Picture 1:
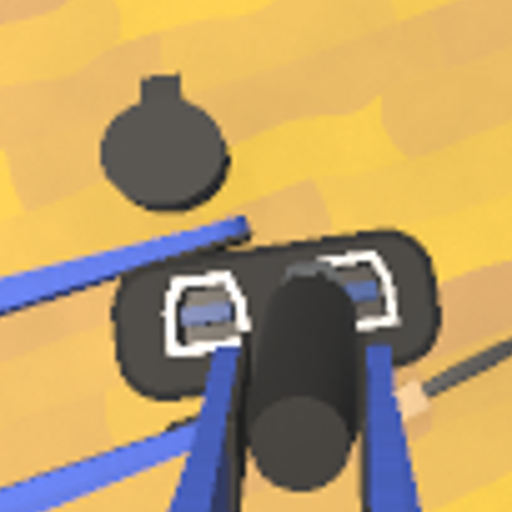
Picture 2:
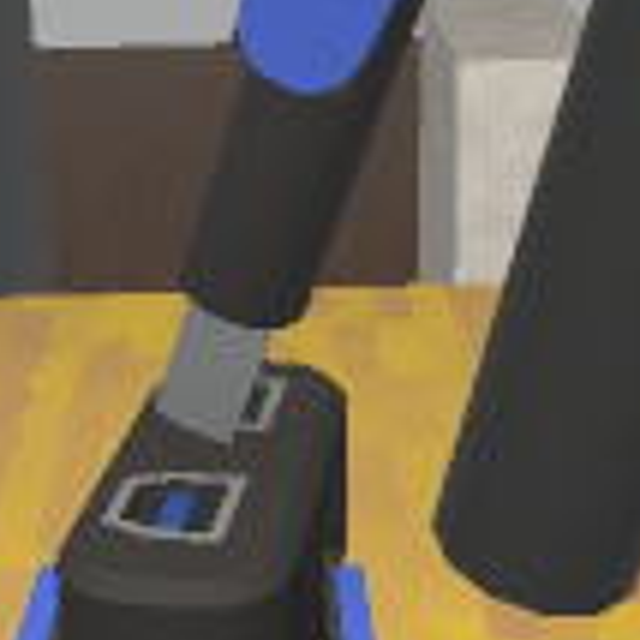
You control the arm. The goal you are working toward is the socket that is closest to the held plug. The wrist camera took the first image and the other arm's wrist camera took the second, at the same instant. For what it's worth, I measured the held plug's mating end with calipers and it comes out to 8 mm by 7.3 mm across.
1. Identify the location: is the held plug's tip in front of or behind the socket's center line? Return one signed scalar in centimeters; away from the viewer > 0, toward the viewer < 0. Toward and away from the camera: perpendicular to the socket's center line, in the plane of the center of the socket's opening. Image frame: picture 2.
-0.47

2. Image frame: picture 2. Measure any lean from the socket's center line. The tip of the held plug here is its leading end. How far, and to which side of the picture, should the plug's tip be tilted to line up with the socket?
18.4° to the right

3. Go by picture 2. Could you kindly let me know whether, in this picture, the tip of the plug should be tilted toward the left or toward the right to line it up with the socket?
The tip should be tilted toward the right.

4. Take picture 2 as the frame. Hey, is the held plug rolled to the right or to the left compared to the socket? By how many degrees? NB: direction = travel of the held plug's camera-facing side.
left, 0.3°

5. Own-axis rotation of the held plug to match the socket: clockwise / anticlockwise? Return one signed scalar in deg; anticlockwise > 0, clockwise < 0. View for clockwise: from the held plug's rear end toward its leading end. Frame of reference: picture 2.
0.3

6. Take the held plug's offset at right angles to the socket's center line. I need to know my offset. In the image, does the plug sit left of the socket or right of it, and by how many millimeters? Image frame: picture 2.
Left of it, 2.1 mm

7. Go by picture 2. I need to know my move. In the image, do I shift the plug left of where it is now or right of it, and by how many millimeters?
Right of it, 2.1 mm

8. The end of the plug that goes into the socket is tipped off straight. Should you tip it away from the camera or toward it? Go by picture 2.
toward

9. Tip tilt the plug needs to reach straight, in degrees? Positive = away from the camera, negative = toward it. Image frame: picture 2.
-8.3°
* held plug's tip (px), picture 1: (313, 289)
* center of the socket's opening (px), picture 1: (352, 292)
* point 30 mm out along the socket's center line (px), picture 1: (357, 278)
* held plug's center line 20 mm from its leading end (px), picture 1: (309, 340)
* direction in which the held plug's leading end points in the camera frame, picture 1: [0.01, -0.19, 0.98]
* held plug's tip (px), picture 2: (199, 409)
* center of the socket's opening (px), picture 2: (223, 401)
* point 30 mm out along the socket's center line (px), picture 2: (213, 76)
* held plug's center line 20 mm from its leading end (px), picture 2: (269, 213)
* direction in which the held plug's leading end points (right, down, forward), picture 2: [-0.31, 0.83, 0.47]
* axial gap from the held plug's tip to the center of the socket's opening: 0.15 cm
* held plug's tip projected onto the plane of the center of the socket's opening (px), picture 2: (200, 424)
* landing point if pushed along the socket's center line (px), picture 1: (313, 289)
